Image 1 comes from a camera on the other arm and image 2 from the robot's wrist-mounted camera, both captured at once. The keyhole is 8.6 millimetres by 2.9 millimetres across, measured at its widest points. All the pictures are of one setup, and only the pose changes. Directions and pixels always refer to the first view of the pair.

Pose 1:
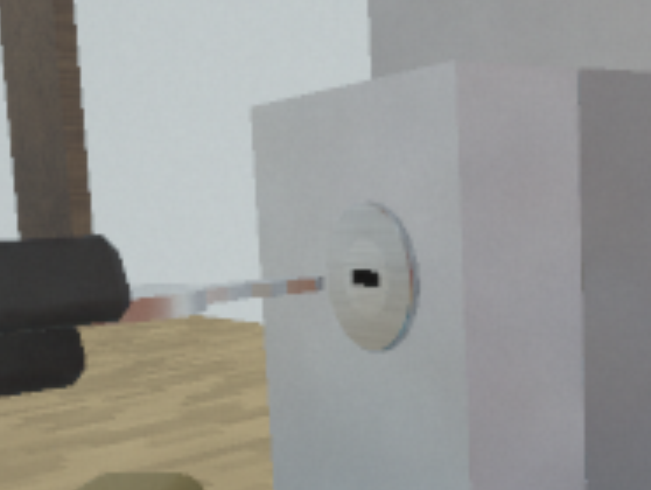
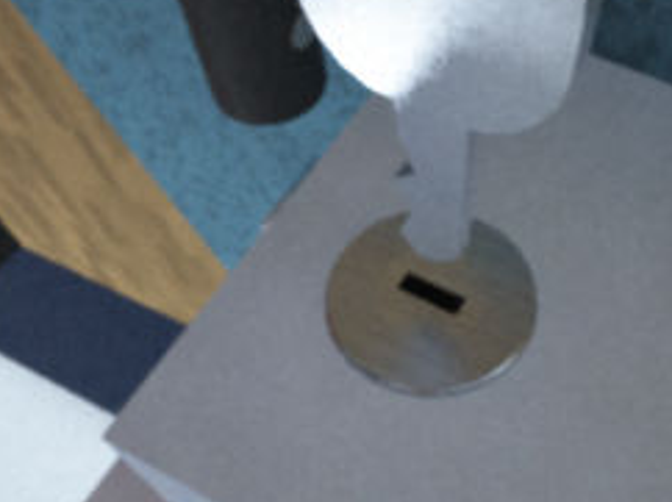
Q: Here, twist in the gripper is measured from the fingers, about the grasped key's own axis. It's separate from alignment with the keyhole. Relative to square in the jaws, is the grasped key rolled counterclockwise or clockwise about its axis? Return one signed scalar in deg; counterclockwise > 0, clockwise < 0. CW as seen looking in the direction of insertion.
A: -28
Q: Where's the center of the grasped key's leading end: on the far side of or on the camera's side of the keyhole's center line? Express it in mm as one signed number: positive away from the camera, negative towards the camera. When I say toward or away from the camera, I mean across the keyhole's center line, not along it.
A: -0.1
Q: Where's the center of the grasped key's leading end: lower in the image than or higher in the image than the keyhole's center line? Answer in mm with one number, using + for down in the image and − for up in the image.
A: -0.1
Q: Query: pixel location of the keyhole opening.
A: (365, 278)
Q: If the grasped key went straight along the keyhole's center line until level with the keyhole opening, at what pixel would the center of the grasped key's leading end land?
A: (365, 277)

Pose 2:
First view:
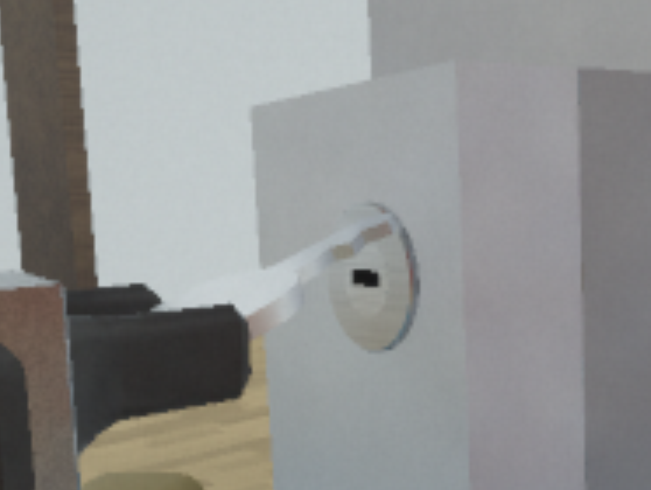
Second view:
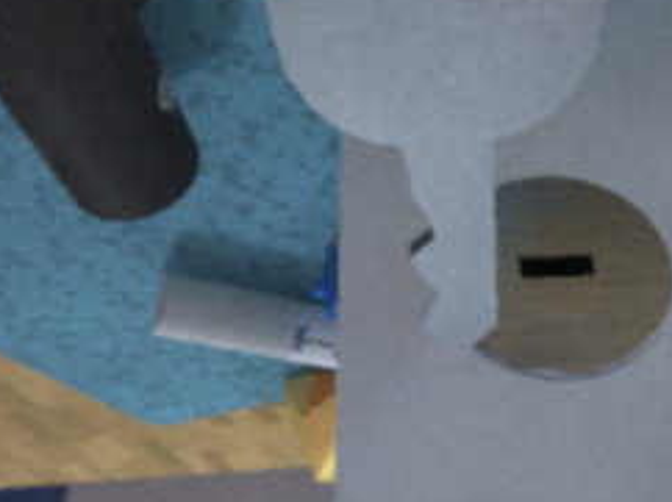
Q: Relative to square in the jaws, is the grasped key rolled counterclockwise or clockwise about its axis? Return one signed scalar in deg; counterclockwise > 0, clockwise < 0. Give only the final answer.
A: 0
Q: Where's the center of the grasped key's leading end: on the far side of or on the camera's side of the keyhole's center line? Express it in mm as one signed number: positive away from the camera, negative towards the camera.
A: -12.7
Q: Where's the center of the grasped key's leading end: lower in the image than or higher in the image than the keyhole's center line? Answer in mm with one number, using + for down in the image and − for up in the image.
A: -9.7
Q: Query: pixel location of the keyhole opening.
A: (365, 278)
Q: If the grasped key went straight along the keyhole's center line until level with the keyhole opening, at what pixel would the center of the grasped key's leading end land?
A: (402, 219)

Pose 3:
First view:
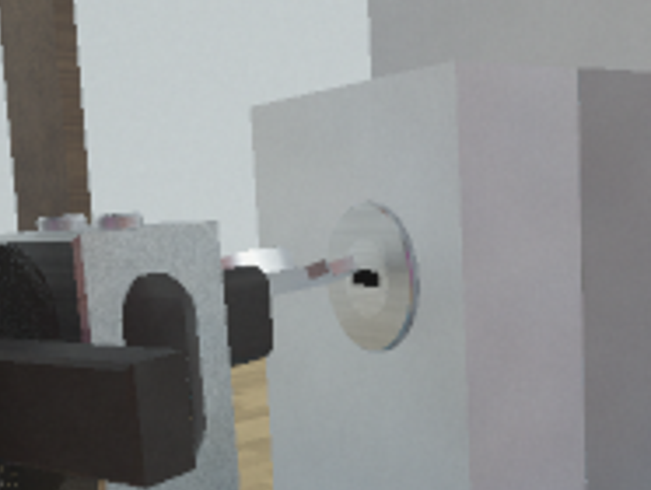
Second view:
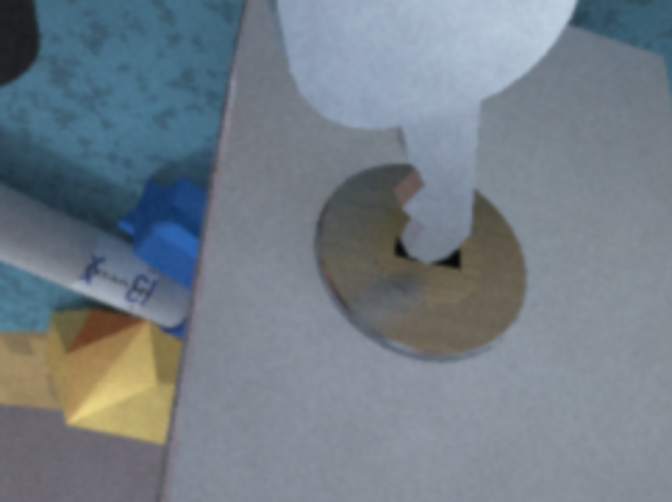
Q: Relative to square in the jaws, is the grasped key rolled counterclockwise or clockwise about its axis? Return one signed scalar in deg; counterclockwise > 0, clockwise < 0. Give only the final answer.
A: 23
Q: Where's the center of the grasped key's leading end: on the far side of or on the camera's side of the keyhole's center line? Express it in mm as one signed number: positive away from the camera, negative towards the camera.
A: -0.9
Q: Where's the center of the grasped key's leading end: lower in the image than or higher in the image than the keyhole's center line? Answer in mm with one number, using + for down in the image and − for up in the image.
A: -2.1
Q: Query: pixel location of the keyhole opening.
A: (365, 278)
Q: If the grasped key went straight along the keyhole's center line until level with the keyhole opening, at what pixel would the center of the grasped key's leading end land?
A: (367, 266)
